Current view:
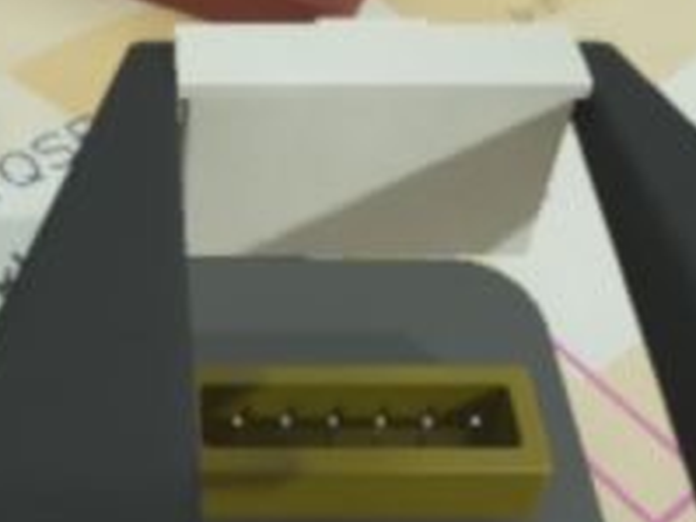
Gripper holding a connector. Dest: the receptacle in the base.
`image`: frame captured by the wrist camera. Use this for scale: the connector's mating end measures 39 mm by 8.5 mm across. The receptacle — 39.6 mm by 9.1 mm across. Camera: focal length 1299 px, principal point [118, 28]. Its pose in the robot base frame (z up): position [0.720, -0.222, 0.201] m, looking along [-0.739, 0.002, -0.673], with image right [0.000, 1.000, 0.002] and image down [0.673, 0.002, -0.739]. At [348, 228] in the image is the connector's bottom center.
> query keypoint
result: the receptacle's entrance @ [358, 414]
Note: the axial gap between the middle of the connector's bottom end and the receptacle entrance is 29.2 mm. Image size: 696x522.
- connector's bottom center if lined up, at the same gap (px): [391, 271]
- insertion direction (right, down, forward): [0.00, 0.74, 0.67]
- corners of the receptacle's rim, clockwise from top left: [198, 382], [508, 383], [524, 448], [201, 447]
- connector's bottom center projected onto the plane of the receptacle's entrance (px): [320, 373]
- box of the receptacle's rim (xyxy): [198, 382, 524, 448]

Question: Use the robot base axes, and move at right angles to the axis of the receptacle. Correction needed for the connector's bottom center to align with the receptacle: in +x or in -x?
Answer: +x

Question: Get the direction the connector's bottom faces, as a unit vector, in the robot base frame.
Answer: [0.04, 0.00, -1.00]

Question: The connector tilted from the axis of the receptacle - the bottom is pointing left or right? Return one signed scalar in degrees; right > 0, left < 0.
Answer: 0.8

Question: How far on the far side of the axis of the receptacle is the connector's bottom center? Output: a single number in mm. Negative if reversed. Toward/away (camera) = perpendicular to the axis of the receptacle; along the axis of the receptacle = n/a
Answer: 5

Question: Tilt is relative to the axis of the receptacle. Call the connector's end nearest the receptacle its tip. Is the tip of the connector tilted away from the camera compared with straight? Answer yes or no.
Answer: no

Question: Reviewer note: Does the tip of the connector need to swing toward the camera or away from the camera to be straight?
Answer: The tip needs to swing 2.1° away from the camera.
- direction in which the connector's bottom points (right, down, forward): [0.00, 0.77, 0.64]
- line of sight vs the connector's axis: 42.2 deg

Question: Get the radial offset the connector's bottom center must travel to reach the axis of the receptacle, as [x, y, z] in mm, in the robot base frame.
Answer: [6.0, 4.0, 0.0]

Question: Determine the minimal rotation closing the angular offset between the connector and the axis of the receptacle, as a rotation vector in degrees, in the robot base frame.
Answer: [0, 2, 0]
